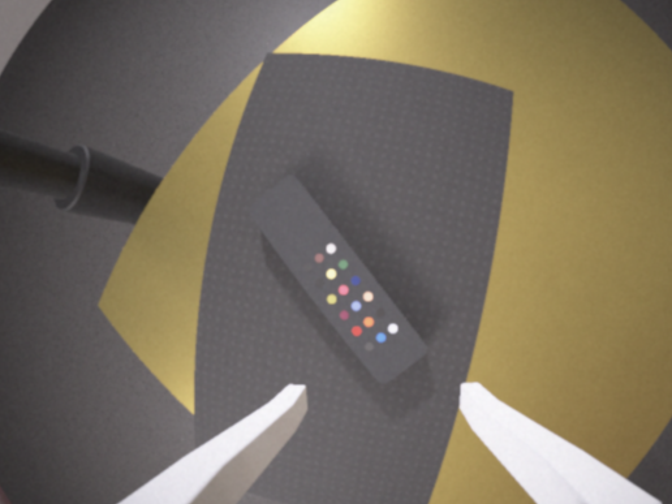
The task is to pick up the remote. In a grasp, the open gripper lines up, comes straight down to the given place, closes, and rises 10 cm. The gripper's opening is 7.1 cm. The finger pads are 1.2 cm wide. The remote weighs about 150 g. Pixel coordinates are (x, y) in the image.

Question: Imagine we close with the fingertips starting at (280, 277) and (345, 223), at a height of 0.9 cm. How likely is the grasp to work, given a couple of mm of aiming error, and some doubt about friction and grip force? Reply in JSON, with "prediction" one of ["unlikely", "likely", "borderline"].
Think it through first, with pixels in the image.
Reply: Way in: clear.
The fingers overlap it by 1.1 cm from their tips.
Width at the pads: 4.9 cm
Once gripped, the pads press on it head-on.
Weight: about 150 g
Center of mass: (336, 277), 3.1 cm horizontally from the middle of where it's gripped
The pads can hold that.
Answer: {"prediction": "likely"}
